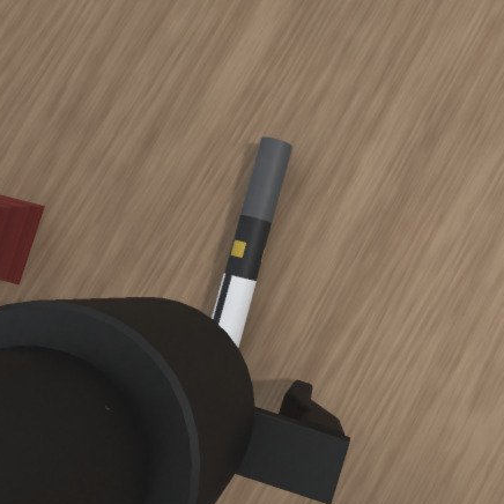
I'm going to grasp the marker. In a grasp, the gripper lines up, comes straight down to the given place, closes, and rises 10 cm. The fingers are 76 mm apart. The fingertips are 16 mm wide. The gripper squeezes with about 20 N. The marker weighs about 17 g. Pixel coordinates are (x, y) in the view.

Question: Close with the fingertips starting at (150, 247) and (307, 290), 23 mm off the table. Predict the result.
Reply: The fingers miss it, and close on air.
